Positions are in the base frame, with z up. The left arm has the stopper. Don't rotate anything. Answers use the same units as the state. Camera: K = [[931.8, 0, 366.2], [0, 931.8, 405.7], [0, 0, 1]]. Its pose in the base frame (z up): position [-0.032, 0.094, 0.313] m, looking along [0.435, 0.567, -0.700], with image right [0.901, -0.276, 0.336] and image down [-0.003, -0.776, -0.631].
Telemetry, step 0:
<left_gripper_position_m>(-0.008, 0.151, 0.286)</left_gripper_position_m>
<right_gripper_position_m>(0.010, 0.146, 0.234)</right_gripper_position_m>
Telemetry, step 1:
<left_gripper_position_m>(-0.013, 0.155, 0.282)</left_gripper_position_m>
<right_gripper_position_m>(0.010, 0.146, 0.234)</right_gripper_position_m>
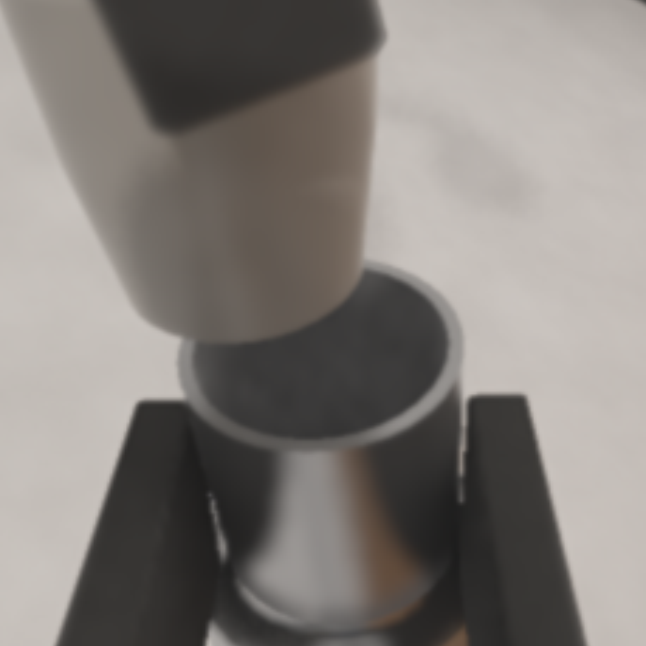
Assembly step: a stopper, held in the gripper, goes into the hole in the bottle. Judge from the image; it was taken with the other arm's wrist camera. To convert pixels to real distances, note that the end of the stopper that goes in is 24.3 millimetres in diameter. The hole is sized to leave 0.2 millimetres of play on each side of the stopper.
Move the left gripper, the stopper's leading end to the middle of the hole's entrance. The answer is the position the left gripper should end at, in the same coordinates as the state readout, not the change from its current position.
(-0.004, 0.154, 0.274)
